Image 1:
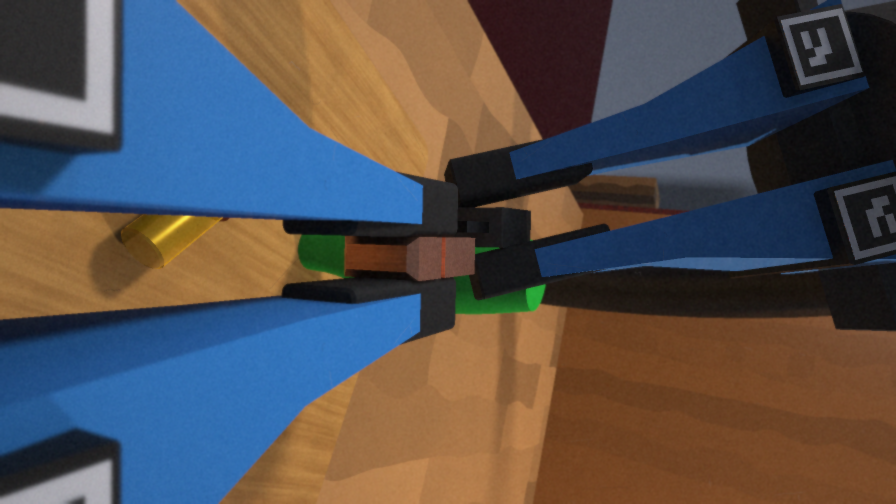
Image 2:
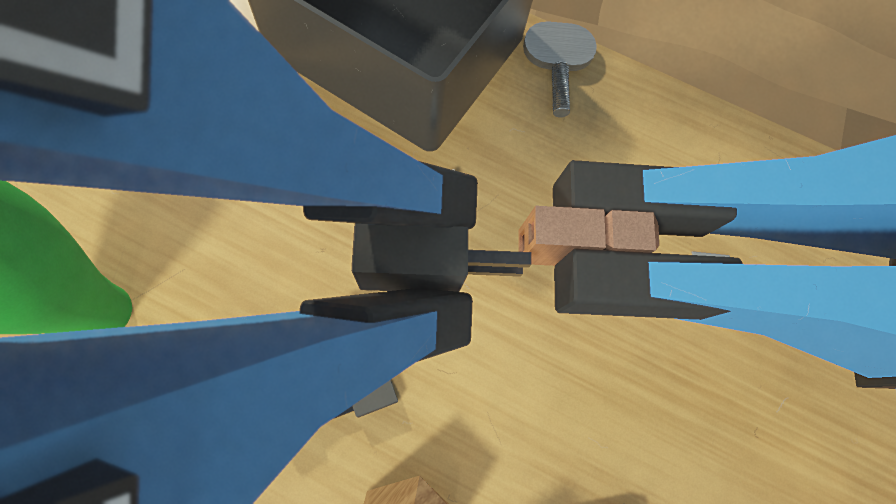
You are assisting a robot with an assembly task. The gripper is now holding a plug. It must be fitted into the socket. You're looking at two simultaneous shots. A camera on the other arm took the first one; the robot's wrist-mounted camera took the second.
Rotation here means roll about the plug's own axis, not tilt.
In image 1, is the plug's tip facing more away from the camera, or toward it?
toward
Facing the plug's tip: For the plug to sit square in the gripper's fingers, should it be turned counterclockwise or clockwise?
counterclockwise
